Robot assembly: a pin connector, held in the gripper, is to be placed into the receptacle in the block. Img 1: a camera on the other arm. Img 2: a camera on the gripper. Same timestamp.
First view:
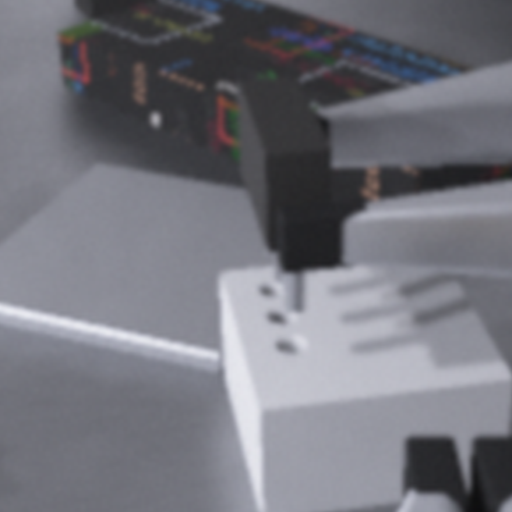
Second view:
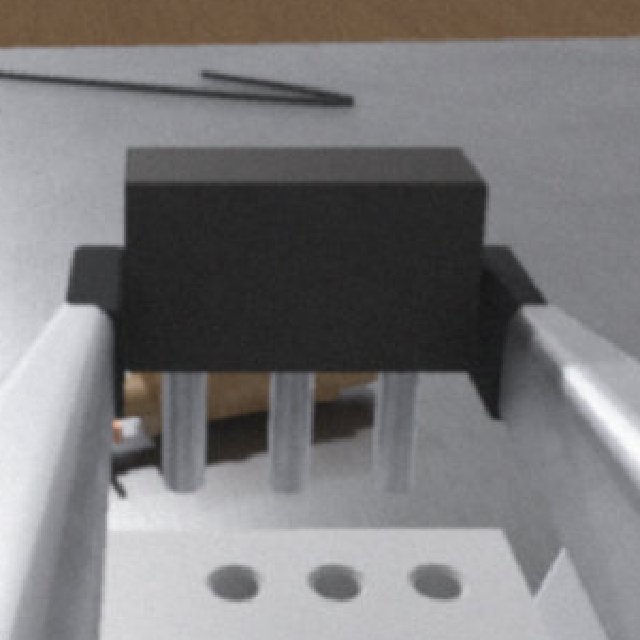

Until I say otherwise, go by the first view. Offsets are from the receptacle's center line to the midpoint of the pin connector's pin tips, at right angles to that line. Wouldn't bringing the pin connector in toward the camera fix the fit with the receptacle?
No
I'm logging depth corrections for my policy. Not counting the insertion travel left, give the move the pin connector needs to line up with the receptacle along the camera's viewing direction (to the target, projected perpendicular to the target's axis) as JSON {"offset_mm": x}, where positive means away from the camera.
{"offset_mm": 6.1}
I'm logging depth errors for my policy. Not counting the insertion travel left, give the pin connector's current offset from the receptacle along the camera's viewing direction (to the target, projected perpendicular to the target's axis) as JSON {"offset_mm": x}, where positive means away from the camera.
{"offset_mm": -6.1}
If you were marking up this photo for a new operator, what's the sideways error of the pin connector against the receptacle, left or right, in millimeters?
Right, 0.8 mm
